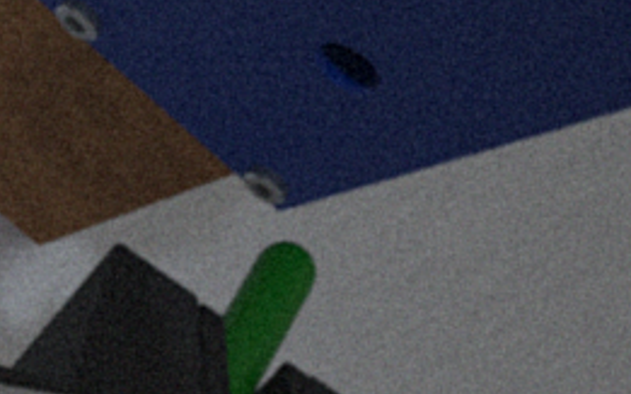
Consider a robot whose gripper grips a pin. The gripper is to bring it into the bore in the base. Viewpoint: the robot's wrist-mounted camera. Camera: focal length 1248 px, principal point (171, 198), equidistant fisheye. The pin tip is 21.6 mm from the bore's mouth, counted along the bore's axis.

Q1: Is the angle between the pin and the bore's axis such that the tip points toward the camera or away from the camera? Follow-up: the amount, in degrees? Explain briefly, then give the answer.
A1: Tip at (297, 249)
10 mm back along its center line: (245, 342)
If it were straight, that would be at (235, 346)
The difference has a component of 6.6 px toward the camera
At about 3.96 px/mm, that's 6.6 / 3.96 = 1.7 mm
Its back end leans asin(1.7 / 10) = 10° that way, so its tip points away from the camera
=> away, 10°
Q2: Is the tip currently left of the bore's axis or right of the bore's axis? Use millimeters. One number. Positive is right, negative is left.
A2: 5.1
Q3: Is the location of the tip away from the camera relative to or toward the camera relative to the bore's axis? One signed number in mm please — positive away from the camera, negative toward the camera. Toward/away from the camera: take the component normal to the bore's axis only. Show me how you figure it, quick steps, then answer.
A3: Tip at (297, 249), bore at (347, 68)
Gap along the axis ≈ 21.6 mm
Pushed straight in, it lands at (414, 65)
Its miss has a component of 39.6 px toward the camera
Scale that way ≈ 5.73 px/mm
Offset = 39.6 / 5.73 = 6.9 mm
=> -6.9
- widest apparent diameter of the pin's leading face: 29 px
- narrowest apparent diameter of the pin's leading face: 16 px
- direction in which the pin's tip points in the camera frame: [0.47, -0.71, 0.53]
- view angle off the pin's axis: 57°
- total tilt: 10°
